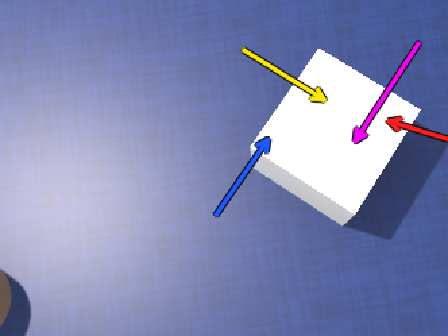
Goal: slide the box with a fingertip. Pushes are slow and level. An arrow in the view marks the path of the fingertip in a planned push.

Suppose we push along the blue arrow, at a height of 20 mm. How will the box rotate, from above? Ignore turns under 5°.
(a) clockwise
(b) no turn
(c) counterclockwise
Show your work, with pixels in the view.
The push goes from (216, 214) to (267, 139).
In the view, it goes mostly up.
The center of mass is at (331, 140).
The push's line passes left of the center of mass.
Pushing up, left of the center of mass, turns it clockwise.
Answer: a
